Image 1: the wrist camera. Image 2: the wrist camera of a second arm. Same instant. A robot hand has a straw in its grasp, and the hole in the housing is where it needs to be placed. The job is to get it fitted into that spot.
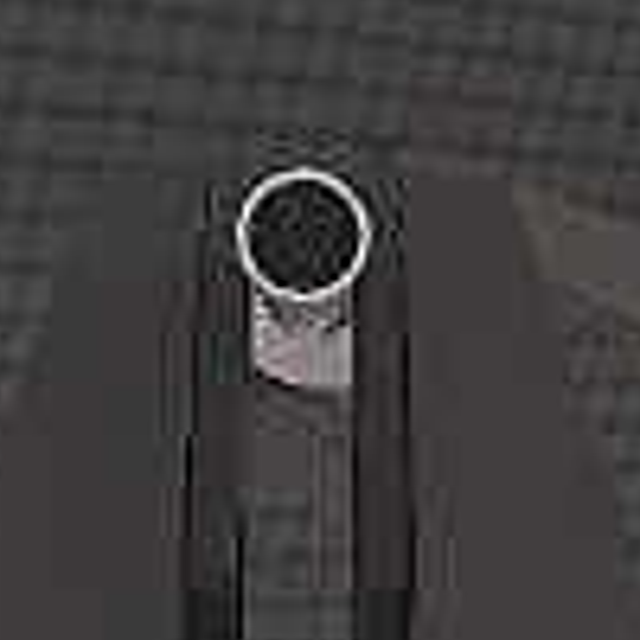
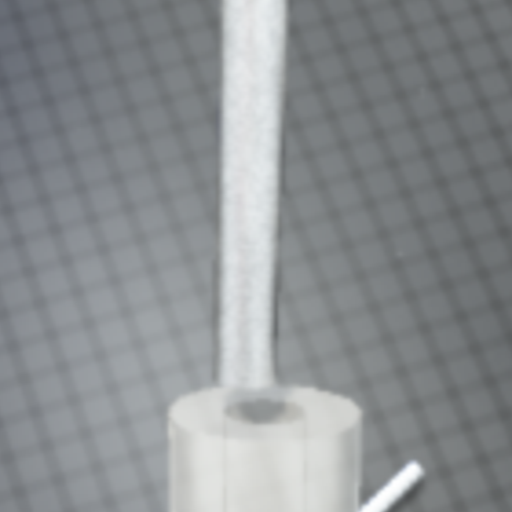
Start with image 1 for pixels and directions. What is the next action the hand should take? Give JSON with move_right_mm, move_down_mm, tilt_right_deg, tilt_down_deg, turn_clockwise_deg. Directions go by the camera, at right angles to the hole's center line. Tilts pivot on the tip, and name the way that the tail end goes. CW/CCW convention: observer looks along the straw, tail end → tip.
{"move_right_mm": 1.3, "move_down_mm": -1.3, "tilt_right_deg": -2, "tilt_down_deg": 1, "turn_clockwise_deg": 0}

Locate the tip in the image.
[302, 310]

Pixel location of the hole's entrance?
[318, 295]

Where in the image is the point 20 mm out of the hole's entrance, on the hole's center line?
[311, 292]

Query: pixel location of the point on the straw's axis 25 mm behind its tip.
[302, 303]

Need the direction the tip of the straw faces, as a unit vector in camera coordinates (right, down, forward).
[-0.07, 0.04, 1.00]

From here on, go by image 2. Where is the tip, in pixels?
[243, 379]

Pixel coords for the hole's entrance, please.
[265, 411]

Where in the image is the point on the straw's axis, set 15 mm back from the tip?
[249, 192]

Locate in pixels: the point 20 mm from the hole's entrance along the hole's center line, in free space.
[266, 160]

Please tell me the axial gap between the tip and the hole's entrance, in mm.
2.5

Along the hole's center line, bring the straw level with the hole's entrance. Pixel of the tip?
[243, 409]

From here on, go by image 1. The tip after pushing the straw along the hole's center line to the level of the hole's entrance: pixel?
[303, 310]
